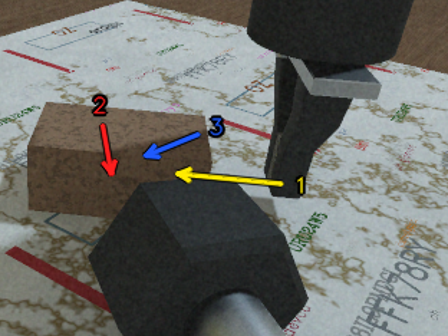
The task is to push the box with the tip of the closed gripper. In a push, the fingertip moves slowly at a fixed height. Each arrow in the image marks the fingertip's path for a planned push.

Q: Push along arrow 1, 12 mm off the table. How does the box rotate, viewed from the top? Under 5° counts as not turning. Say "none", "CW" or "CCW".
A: none
